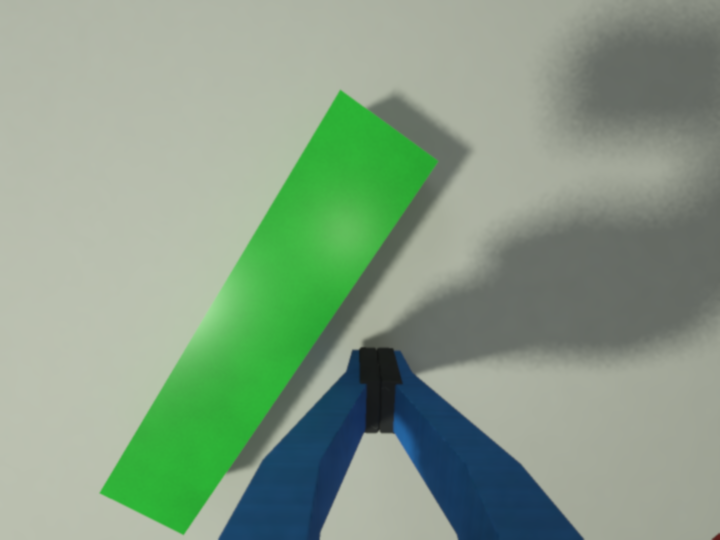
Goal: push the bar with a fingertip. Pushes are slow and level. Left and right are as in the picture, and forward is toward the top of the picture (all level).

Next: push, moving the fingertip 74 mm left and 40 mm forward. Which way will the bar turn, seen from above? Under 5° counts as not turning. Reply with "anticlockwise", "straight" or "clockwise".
anticlockwise
